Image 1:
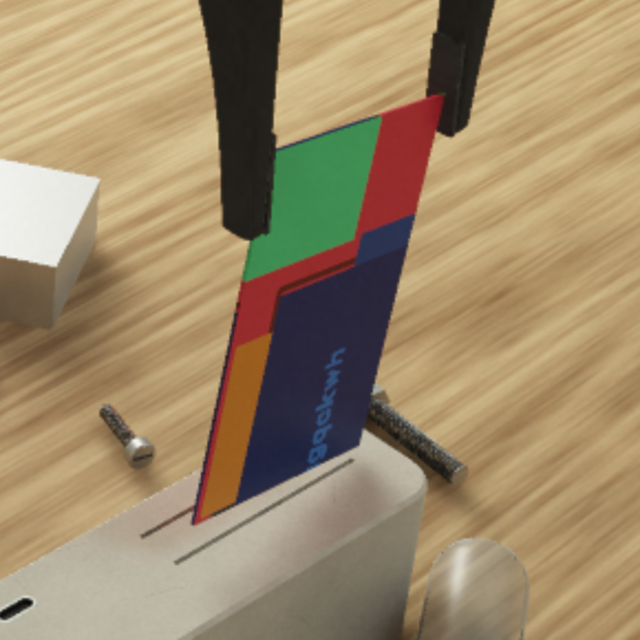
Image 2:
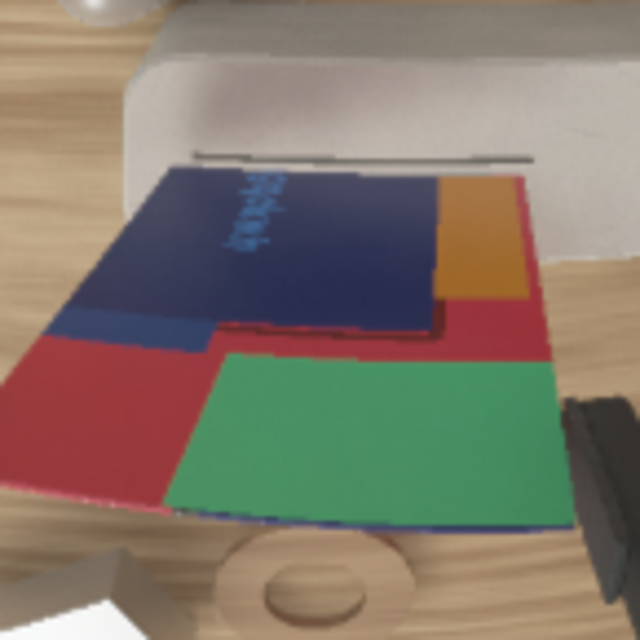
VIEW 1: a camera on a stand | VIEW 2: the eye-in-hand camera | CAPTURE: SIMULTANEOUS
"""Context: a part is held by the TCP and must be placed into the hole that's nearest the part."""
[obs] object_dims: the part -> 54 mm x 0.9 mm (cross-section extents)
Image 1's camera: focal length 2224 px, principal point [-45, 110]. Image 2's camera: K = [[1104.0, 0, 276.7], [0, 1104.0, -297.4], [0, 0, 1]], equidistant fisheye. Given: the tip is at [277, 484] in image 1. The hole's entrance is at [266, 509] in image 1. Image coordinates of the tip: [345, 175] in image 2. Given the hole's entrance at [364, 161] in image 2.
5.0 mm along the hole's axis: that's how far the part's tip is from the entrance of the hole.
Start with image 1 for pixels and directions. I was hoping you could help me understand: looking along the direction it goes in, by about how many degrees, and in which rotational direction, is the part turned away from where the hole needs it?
2° counterclockwise
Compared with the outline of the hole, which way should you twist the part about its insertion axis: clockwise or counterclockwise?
Twist it clockwise.
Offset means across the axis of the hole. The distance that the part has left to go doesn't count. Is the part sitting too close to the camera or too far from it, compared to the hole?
Too far
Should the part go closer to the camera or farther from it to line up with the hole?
Closer
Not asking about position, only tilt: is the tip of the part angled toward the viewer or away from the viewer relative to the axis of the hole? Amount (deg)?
Toward, 6 deg
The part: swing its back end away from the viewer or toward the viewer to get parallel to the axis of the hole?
Toward
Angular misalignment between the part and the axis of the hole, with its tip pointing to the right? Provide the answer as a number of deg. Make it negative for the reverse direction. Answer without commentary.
-4
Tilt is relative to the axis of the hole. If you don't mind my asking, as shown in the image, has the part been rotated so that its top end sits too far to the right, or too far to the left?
Its top end sits 4° too far to the right.
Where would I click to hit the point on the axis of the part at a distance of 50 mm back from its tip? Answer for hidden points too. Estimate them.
[324, 280]
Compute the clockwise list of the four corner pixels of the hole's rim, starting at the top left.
[176, 559], [347, 460], [351, 462], [180, 563]
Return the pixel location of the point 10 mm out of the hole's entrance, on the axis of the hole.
[271, 473]
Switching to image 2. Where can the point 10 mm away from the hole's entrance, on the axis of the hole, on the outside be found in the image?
[367, 183]
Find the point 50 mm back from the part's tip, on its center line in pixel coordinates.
[300, 326]
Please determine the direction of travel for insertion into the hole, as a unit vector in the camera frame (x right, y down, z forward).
[0.03, 0.07, 1.00]
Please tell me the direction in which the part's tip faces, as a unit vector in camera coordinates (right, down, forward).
[0.16, 0.07, 0.99]
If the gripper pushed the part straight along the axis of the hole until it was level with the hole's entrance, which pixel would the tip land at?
[344, 164]
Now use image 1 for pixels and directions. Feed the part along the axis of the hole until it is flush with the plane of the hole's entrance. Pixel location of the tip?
[275, 502]
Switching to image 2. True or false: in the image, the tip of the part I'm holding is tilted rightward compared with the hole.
True
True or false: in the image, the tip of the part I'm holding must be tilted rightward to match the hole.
False
